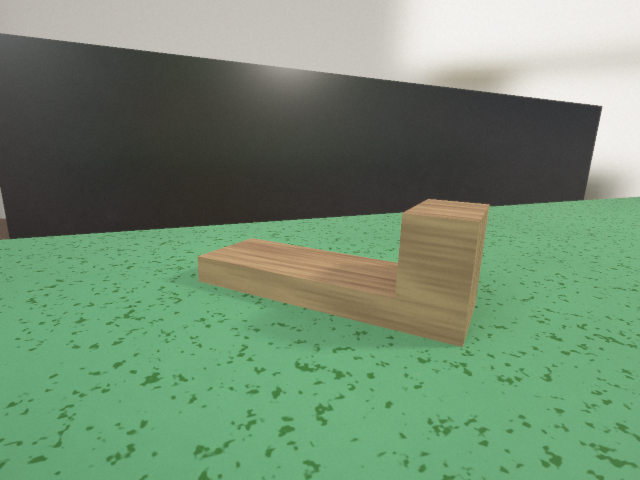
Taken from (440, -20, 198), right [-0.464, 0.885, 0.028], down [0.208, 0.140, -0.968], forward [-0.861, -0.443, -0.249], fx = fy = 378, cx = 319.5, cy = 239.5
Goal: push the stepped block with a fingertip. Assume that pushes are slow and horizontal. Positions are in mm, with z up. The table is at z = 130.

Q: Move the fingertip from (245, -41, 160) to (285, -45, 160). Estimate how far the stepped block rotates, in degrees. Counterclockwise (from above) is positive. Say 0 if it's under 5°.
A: -18
